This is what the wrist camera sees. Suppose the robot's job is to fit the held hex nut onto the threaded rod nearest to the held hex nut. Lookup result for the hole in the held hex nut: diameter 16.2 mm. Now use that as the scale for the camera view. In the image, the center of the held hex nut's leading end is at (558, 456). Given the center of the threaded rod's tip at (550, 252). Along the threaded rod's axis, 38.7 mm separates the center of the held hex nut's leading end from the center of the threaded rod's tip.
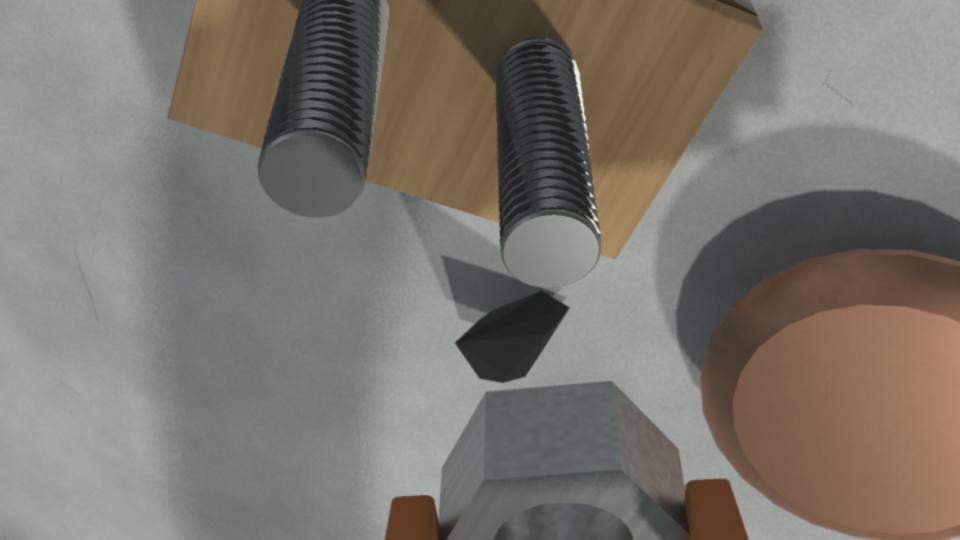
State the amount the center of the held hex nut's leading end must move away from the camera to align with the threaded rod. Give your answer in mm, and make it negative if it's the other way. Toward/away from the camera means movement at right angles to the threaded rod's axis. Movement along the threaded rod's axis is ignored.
-1
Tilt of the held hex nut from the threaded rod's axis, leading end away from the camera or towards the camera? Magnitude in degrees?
away, 3°
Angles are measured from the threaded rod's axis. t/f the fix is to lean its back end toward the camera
false
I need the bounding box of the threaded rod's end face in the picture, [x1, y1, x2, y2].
[503, 215, 598, 287]
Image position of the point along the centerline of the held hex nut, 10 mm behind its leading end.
(561, 521)
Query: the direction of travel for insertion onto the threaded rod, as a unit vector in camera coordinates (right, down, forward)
[0.00, -0.66, 0.75]
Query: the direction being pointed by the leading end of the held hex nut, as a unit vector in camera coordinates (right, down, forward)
[0.02, -0.63, 0.78]
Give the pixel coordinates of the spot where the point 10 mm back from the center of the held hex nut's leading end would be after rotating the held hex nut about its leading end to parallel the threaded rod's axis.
(563, 524)
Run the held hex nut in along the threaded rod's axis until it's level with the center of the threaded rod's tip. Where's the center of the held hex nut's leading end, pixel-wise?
(544, 255)
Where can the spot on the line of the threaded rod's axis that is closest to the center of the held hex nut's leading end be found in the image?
(566, 453)
